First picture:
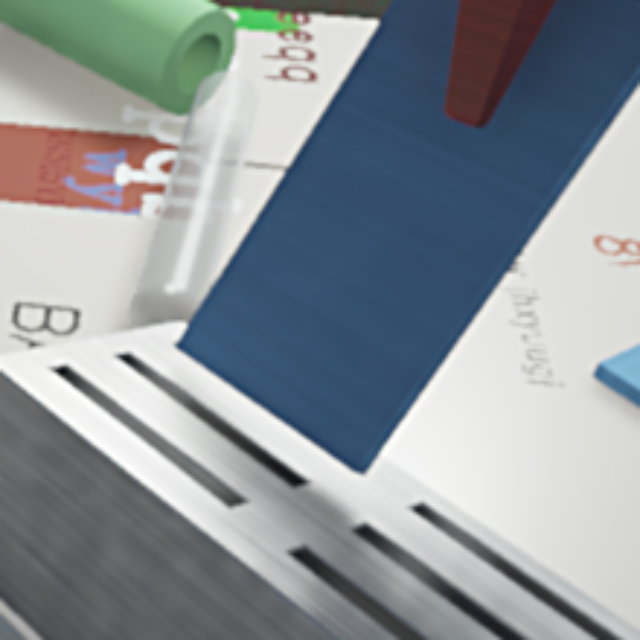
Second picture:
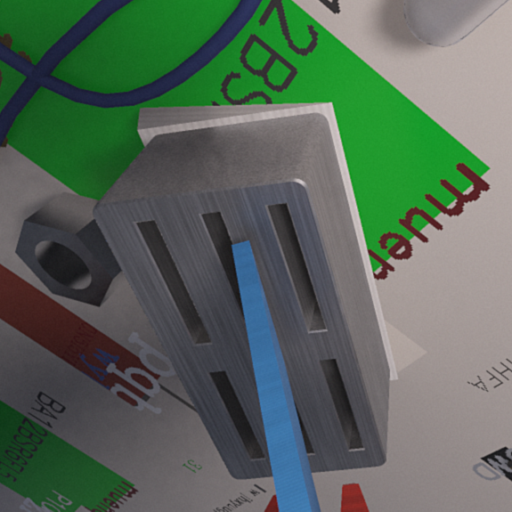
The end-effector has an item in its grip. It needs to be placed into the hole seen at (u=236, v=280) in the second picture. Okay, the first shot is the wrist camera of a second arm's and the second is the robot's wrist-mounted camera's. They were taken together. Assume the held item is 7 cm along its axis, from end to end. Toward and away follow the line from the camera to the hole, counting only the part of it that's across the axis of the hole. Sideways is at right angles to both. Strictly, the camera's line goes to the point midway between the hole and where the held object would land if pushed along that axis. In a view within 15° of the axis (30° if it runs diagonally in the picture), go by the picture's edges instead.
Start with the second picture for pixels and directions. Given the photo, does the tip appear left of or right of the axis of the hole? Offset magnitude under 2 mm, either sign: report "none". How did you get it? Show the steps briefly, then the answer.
Tip at (259, 307), hole at (236, 280)
Gap along the axis ≈ 3.8 mm
Pushed straight in, it lands at (263, 296)
Its miss has a component of 30.7 px right
Scale that way ≈ 4.36 px/mm
Offset = 30.7 / 4.36 = 7.0 mm
So: right

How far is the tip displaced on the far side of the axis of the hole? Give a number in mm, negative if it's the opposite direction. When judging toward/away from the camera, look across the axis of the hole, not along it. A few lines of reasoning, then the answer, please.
The second picture: tip at (259, 307), hole at (236, 280)
The first picture: tip at (263, 409), hole at (206, 415)
Let g be the gap along the axis, d the offset away from the second picture's camera, and s the offset to the right in the second picture
s ≈ 7.0 mm
In the second picture it looks 4.3 mm out along the axis: 0.68 g + 0.73 d - 0.03 s = 4.3
In the first picture it looks 3.9 mm out along the axis: 0.9 g - 0.39 d + 0.21 s = 3.9
Solving: g = 3.8 mm, d = 2.6 mm
So: 2.6

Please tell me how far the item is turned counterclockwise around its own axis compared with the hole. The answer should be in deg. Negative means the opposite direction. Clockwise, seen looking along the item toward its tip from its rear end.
-3

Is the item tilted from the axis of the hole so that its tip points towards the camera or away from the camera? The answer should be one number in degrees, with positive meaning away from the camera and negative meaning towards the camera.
12

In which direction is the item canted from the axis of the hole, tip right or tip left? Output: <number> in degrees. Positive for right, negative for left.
-17

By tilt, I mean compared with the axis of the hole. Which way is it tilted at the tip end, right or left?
left

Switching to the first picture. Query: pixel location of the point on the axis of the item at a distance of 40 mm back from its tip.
(421, 172)

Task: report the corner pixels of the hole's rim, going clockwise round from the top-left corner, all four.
(112, 355), (130, 351), (310, 481), (292, 486)

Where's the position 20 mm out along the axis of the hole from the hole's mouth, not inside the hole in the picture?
(255, 300)

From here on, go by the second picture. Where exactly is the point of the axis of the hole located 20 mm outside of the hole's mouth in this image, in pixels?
(211, 344)

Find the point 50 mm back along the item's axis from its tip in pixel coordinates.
(300, 495)

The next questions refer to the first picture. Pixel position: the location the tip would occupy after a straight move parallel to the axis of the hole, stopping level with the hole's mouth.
(254, 430)
